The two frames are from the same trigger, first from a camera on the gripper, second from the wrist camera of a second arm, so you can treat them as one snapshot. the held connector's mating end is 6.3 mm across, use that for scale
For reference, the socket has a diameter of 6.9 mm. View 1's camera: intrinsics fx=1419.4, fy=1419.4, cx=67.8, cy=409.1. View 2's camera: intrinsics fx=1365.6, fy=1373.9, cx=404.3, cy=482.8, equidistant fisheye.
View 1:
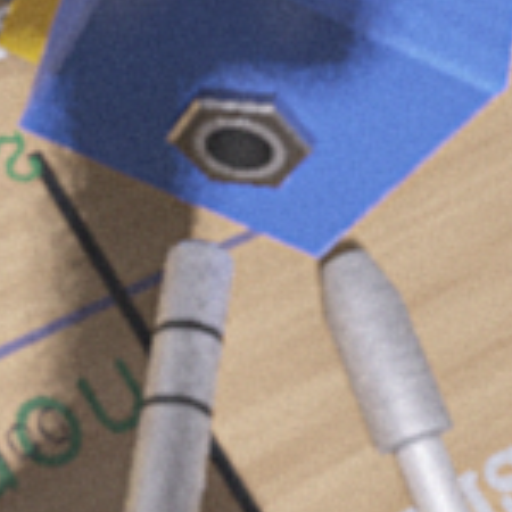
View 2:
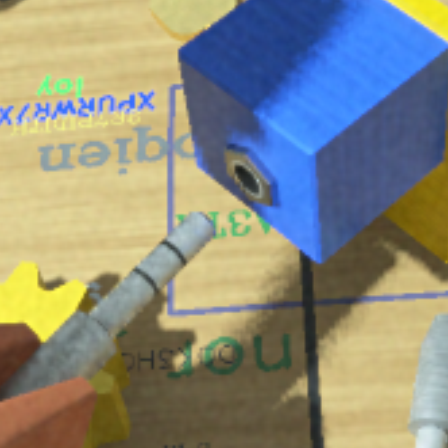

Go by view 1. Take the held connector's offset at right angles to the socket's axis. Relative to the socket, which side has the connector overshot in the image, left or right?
Left
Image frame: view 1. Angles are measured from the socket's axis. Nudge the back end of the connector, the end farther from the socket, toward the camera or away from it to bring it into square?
Toward the camera
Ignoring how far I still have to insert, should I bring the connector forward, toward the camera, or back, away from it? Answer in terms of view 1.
I should bring it forward.
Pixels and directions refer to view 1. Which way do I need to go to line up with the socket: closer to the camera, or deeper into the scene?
Closer to the camera.
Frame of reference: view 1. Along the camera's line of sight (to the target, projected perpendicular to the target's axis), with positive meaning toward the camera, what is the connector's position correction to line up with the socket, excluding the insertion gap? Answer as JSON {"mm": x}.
{"mm": 2.5}
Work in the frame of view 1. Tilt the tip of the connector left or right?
Right
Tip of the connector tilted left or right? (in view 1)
Left
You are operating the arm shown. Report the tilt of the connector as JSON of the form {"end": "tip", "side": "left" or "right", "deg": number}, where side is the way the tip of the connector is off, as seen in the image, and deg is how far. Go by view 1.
{"end": "tip", "side": "left", "deg": 5}
